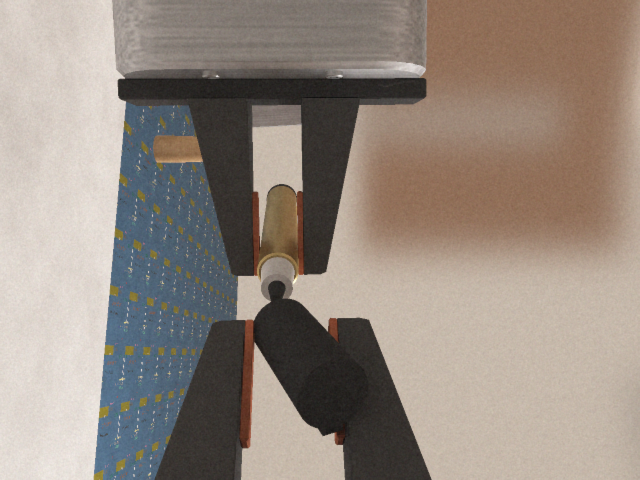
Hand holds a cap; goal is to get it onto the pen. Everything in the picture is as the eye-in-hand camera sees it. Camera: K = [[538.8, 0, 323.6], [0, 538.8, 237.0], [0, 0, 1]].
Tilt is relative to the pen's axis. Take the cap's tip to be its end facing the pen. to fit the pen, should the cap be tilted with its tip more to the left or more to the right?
right
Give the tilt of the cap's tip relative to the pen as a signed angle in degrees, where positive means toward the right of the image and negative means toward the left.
-18.7°
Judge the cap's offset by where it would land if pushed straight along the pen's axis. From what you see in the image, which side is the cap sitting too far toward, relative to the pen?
The right
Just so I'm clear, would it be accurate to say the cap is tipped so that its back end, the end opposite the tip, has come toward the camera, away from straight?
Yes
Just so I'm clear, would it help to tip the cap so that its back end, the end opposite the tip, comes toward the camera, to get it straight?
No
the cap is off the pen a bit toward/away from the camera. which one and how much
toward, 4.0 mm
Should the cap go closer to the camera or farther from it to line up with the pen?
Farther
